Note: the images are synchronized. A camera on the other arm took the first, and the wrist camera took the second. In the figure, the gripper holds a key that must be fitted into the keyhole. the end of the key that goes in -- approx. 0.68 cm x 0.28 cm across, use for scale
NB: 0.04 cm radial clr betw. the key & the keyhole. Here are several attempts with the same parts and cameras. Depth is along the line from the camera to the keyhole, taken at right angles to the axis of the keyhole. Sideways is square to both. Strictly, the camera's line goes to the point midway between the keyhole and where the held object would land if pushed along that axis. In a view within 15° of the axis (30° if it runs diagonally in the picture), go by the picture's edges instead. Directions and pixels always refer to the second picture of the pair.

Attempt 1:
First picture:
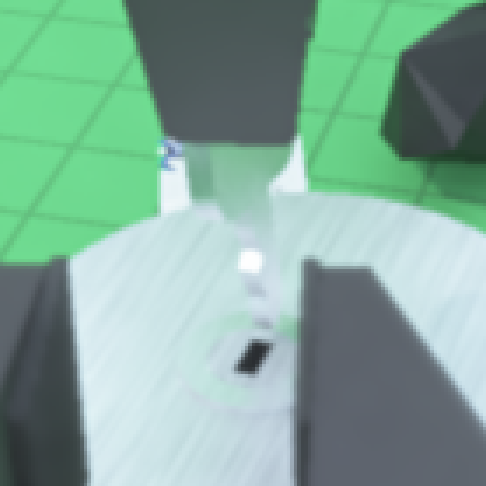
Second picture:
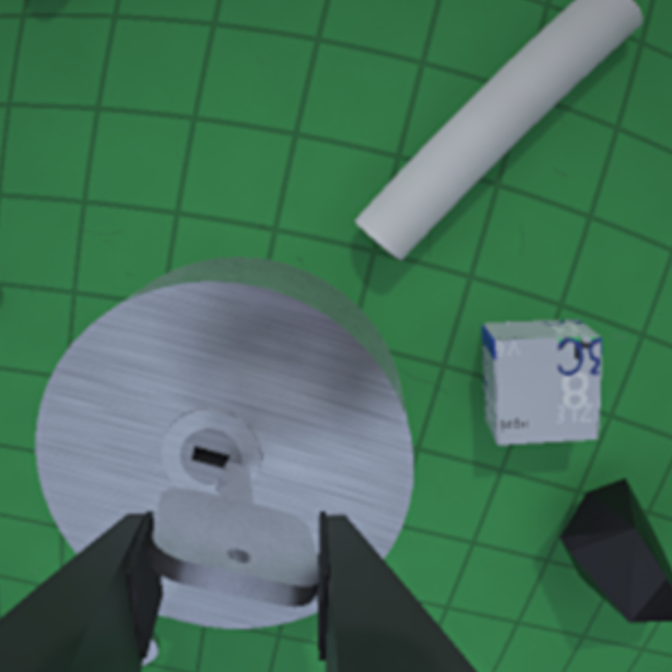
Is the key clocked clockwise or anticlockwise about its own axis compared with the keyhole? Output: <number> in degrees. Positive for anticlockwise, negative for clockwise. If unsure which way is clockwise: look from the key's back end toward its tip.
-2
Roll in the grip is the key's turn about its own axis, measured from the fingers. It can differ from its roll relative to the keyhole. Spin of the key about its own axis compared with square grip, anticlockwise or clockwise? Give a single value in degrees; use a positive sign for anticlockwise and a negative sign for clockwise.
-17
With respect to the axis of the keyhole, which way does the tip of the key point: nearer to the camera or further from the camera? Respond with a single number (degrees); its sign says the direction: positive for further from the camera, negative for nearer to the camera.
8
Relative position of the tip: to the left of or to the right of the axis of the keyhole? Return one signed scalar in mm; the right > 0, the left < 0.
5
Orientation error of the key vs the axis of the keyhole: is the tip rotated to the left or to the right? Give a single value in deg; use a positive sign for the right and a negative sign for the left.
-8
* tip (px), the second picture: (231, 468)

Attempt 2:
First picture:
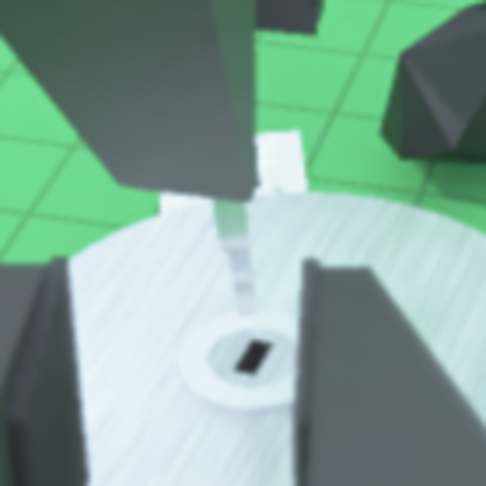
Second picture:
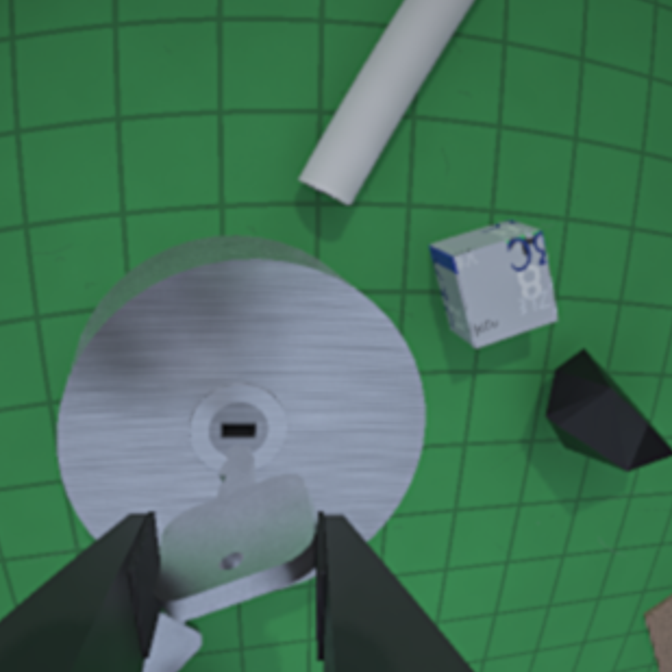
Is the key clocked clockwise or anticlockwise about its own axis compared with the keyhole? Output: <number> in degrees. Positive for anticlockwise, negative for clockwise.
25
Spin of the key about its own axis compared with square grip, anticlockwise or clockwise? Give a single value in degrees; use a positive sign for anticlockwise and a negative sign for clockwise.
21
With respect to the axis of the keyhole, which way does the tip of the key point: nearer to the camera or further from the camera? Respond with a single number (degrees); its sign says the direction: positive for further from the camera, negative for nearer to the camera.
2
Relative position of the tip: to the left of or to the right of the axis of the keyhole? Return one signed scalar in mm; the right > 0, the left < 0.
-2
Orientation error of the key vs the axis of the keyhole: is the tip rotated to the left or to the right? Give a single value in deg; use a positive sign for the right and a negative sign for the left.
7
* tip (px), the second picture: (235, 452)
